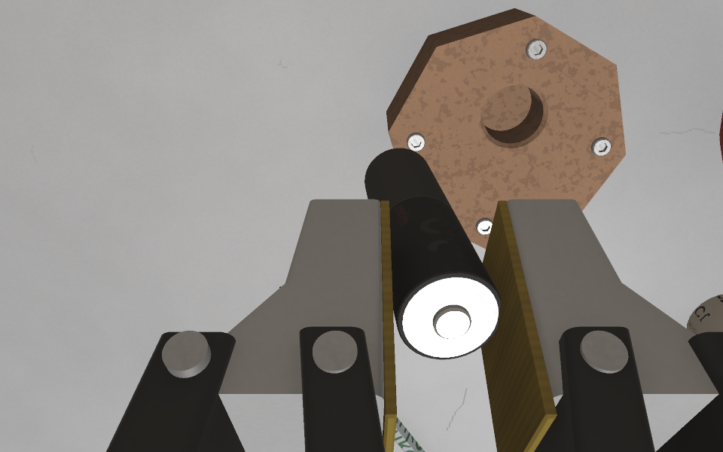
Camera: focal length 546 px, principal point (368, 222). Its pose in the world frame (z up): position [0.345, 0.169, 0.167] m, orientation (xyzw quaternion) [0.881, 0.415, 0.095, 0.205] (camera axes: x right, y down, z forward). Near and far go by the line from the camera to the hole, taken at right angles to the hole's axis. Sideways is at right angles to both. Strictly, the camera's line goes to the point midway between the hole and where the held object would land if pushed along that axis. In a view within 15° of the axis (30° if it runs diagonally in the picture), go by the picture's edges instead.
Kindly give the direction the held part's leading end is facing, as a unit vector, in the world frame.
[-0.06, -0.07, -1.00]

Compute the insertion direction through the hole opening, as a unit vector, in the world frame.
[0.00, 0.00, -1.00]

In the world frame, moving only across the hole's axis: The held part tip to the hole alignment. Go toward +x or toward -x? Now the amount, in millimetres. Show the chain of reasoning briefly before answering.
Move to the right ≈ 30.9 mm, along [0.19, 0.98, 0.00]
Move further from the camera ≈ 12.2 mm, along [0.98, -0.19, 0.00]
x: 30.9 × 0.19 + 12.2 × 0.98 = 17.8 mm
Final answer: 17.8 mm +x

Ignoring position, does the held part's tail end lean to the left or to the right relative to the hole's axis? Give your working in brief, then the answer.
Leading end at (397, 179)
50 mm back along its center line: (450, 319)
If it were straight, that would be at (414, 319)
The difference has a component of 30.9 px to the right
At about 7.46 px/mm, that's 30.9 / 7.46 = 4.1 mm
Its tail end leans asin(4.1 / 50) = 5° that way, so its leading end points to the left
Final answer: Right

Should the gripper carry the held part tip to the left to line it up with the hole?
No

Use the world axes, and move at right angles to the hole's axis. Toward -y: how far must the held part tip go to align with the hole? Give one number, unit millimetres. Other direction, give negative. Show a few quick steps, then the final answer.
Move to the right ≈ 30.9 mm, along [0.19, 0.98, 0.00]
Move further from the camera ≈ 12.2 mm, along [0.98, -0.19, 0.00]
y: 30.9 × 0.98 + 12.2 × -0.19 = 28.0 mm
Final answer: -28.0

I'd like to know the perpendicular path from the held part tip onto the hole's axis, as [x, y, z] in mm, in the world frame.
[17.8, 28.0, 0.0]

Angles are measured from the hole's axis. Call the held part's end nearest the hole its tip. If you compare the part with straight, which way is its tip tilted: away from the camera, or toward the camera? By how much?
Toward the camera, 3 degrees

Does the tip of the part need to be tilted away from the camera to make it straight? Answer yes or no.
yes

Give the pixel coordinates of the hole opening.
(514, 115)

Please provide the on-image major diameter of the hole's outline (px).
63

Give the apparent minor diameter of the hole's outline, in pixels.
56

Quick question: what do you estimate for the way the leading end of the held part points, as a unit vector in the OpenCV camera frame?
[-0.09, -0.44, 0.89]

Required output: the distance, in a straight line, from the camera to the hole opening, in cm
15.5 cm

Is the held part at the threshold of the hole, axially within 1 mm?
No

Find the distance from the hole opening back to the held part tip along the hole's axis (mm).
36.0

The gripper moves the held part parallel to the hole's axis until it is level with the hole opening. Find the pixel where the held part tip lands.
(391, 130)
